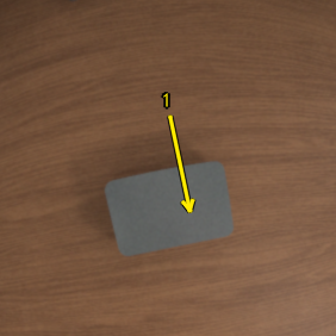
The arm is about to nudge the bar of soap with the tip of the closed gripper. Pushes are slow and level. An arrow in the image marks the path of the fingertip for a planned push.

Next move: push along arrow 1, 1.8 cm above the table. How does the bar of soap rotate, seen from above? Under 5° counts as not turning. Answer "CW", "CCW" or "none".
CW

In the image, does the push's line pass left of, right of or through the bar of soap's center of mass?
Right of it

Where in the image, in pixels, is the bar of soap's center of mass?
(169, 206)

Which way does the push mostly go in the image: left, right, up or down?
down
